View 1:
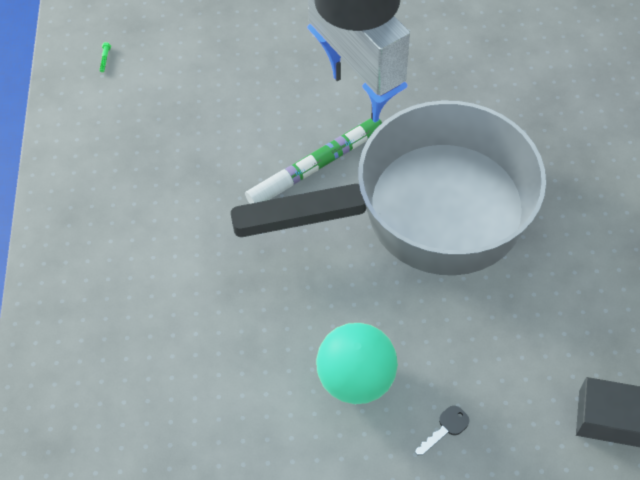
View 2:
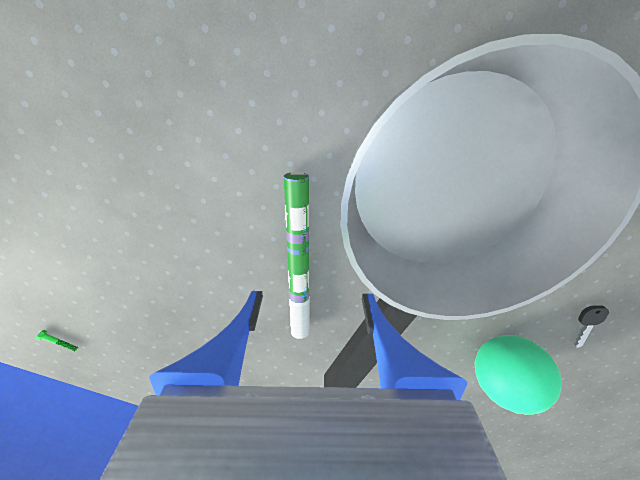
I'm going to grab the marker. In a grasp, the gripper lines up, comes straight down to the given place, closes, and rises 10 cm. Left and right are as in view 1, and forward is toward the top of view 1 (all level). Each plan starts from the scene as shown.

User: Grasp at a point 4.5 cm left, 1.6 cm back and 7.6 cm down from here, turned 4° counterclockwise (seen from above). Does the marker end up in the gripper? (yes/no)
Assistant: yes

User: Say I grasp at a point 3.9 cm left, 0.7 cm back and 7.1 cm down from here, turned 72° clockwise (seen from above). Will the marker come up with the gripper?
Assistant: No

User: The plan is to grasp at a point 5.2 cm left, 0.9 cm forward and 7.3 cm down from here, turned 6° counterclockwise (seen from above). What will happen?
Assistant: A finger hits the marker on the way in.

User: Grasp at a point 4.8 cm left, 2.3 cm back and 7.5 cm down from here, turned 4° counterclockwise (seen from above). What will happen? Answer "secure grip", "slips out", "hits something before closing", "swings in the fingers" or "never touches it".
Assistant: secure grip

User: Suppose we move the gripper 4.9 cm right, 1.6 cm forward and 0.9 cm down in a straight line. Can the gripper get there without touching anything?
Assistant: Yes

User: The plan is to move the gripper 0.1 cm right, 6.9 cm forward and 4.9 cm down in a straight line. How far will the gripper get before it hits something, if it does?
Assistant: All the way

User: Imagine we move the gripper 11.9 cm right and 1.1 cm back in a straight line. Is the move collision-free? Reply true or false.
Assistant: true

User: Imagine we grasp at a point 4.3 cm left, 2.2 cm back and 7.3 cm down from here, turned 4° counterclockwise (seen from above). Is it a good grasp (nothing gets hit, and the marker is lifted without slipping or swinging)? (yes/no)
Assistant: yes

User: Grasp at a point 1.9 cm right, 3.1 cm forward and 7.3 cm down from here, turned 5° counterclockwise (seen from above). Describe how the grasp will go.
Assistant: A finger hits the pan on the way in.
